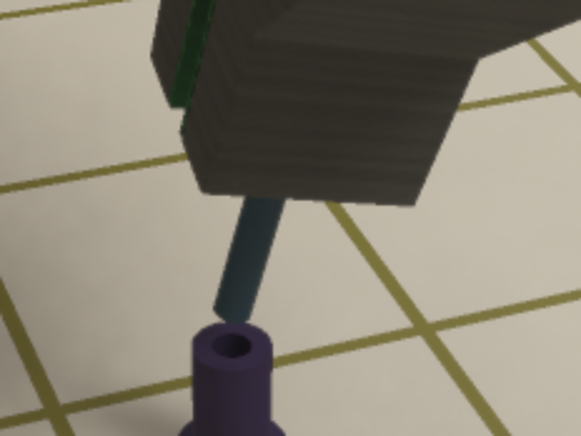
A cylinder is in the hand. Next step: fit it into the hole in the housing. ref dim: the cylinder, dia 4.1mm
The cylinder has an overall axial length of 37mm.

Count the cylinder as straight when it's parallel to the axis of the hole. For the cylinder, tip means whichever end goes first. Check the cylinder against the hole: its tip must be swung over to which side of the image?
Right

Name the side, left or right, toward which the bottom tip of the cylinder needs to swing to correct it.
right

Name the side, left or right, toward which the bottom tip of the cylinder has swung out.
left
